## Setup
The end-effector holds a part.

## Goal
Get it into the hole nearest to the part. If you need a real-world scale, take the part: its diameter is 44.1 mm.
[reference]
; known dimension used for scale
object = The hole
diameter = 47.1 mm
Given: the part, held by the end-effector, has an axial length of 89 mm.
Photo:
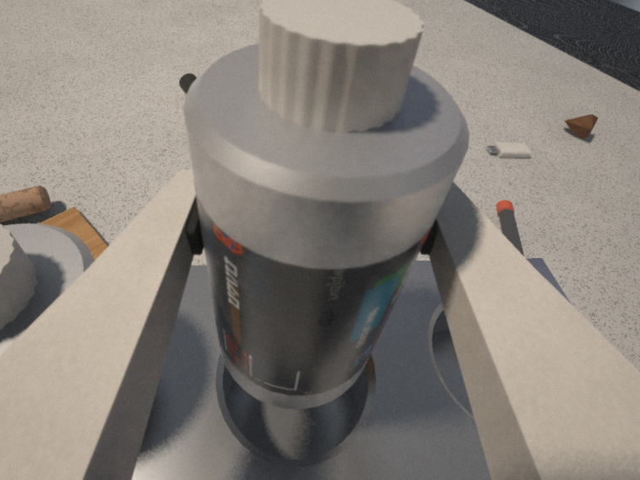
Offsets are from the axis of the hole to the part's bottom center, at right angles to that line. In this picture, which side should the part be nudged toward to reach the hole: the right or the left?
It should be nudged toward the right.
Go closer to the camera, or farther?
Closer.
